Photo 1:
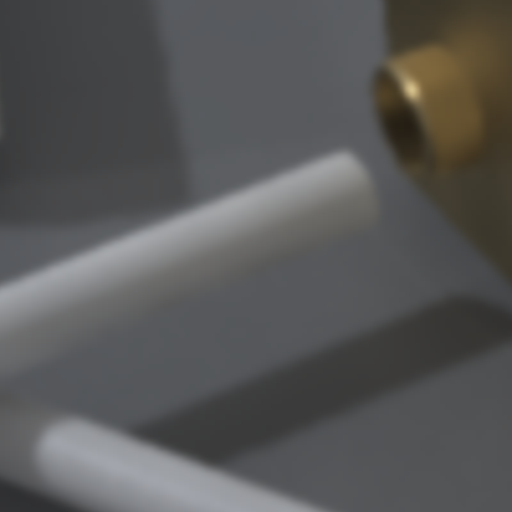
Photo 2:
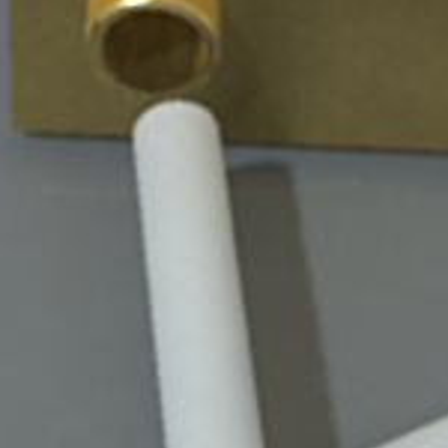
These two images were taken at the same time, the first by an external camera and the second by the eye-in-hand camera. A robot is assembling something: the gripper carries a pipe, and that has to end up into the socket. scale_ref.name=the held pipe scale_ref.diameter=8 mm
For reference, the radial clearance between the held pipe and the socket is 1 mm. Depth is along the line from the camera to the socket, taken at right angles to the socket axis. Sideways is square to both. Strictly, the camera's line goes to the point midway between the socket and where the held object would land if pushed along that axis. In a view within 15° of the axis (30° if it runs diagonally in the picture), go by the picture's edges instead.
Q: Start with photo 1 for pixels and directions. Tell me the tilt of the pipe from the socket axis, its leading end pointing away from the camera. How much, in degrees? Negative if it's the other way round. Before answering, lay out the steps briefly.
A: Leading end at x=356, y=190
30 mm back along its center line: x=103, y=291
If it were straight, that would be at x=92, y=279
The difference has a component of 5.8 px towards the camera
At about 3.01 px/mm, that's 5.8 / 3.01 = 1.9 mm
Its rear end leans asin(1.9 / 30) = 4° that way, so its leading end points away from the camera
Answer: 4
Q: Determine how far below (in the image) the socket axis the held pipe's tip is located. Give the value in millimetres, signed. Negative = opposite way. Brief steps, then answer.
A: Leading end at x=356, y=190, socket at x=400, y=123
Gap along the axis ≈ 6.7 mm
Pushed straight in, it lands at x=414, y=170
Its miss has a component of 49.7 px down in the image
Scale that way ≈ 10.1 px/mm
Offset = 49.7 / 10.1 = 4.9 mm
Answer: 4.9
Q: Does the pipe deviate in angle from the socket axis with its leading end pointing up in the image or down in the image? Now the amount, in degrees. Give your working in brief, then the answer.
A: Leading end at x=356, y=190
30 mm back along its center line: x=103, y=291
If it were straight, that would be at x=92, y=279
The difference has a component of 14.8 px down in the image
At about 10.37 px/mm, that's 14.8 / 10.37 = 1.4 mm
Its rear end leans asin(1.4 / 30) = 3° that way, so its leading end points up in the image
Answer: 3 deg up
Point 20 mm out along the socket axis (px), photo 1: x=226, y=181
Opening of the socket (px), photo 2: x=153, y=51
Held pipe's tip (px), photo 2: x=175, y=134
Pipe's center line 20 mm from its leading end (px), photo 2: x=194, y=284
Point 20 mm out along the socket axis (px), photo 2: x=152, y=195
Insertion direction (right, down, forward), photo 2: [-0.04, -0.78, 0.62]
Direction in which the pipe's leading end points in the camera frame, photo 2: [-0.12, -0.78, 0.61]
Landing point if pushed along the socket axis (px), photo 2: x=175, y=88
